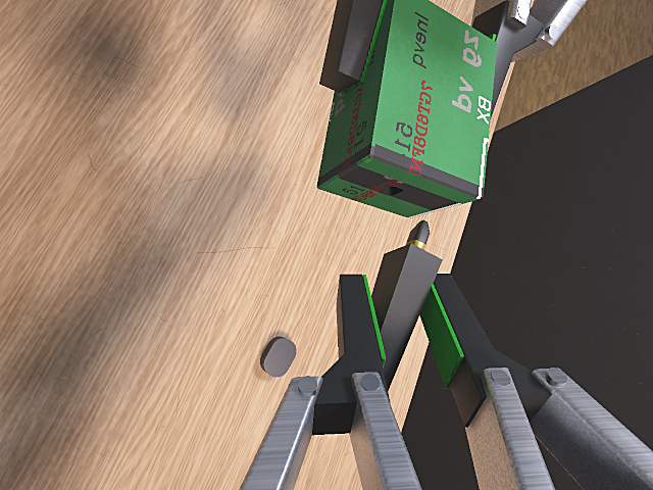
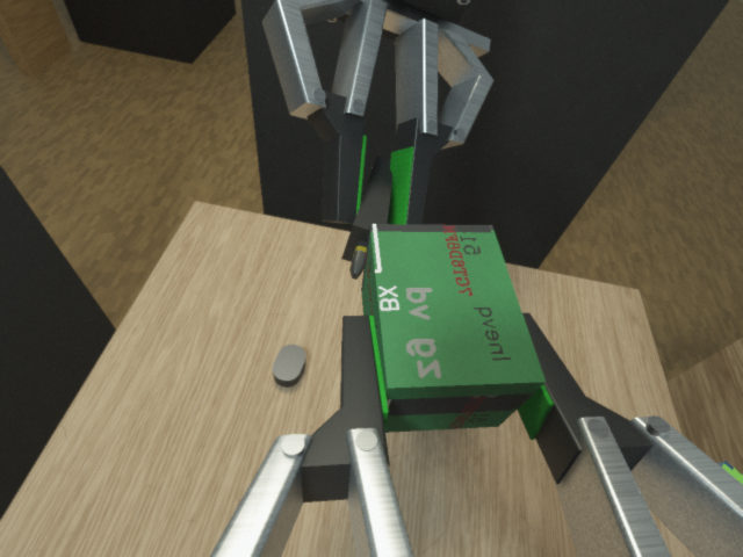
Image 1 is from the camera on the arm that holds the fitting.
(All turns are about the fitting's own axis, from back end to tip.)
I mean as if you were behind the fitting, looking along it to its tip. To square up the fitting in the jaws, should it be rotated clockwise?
No
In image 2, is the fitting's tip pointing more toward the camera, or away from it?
Toward
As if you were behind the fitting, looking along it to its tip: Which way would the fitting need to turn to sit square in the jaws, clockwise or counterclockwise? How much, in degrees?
12° counterclockwise
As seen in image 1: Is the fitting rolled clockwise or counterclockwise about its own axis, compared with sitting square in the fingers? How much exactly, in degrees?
12° clockwise
